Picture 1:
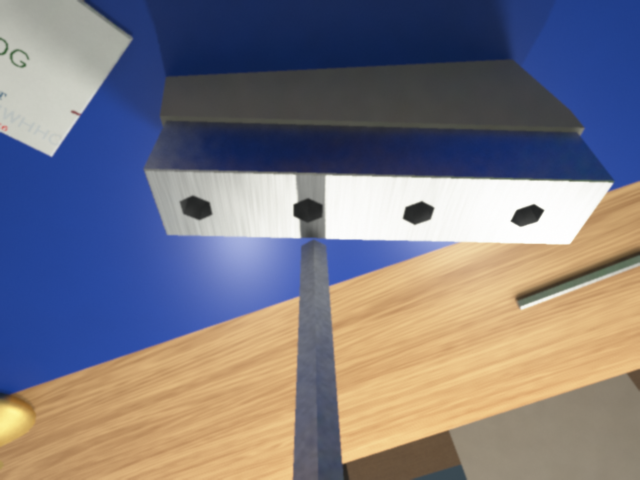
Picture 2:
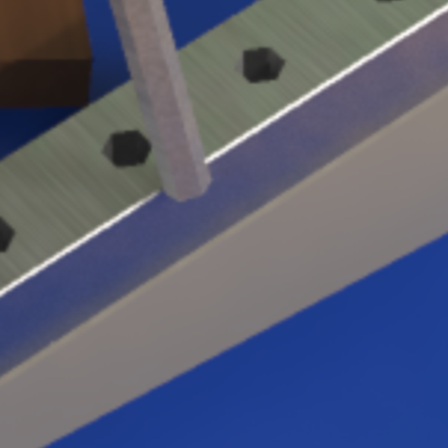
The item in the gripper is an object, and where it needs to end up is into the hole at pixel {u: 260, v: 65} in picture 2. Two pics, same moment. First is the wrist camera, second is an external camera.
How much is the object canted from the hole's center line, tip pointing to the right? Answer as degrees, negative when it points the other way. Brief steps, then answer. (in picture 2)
Tip at (188, 188)
30 mm back along its center line: (146, 39)
If it were straight, that would be at (183, 68)
The difference has a component of 36.3 px to the left
At about 6.33 px/mm, that's 36.3 / 6.33 = 5.7 mm
Its tail end leans asin(5.7 / 30) = 11° that way, so its tip points to the right
Answer: 11
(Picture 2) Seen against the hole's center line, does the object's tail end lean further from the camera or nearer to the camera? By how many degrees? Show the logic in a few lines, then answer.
Tip at (188, 188)
30 mm back along its center line: (146, 39)
If it were straight, that would be at (183, 68)
The difference has a component of 37.7 px further from the camera
At about 4.72 px/mm, that's 37.7 / 4.72 = 8.0 mm
Its tail end leans asin(8.0 / 30) = 15° that way, so its tip points nearer to the camera
Answer: 15° further
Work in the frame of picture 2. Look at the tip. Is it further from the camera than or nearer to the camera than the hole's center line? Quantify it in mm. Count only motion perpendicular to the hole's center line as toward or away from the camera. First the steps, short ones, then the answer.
Picture 2: tip at (188, 188), hole at (260, 65)
Picture 1: tip at (313, 250), hole at (418, 213)
Let g be the gap along the axis, d the offset away from picture 2's camera, and s the offset to the right in picture 2
s ≈ -12.6 mm
In picture 2 it looks -20.2 mm out along the axis: 0.66 g + 0.75 d + 0.01 s = -20.2
In picture 1 it looks 3.5 mm out along the axis: 0.71 g - 0.36 d + 0.6 s = 3.5
Solving: g = 1.4 mm, d = -28.0 mm
Answer: 28.0 mm nearer
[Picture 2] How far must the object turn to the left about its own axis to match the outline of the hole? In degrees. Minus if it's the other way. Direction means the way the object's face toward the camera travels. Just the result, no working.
2
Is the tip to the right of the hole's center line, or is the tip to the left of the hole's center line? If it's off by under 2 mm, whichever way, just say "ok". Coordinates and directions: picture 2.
left
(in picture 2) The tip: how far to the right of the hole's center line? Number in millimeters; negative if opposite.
-12.6
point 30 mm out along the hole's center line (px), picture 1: (441, 311)
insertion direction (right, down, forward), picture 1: [0.00, -0.74, 0.68]
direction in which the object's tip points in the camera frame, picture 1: [-0.02, -0.47, 0.88]
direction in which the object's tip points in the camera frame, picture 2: [0.25, 0.78, 0.57]
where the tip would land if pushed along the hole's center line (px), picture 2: (189, 193)
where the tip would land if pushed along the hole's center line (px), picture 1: (313, 247)
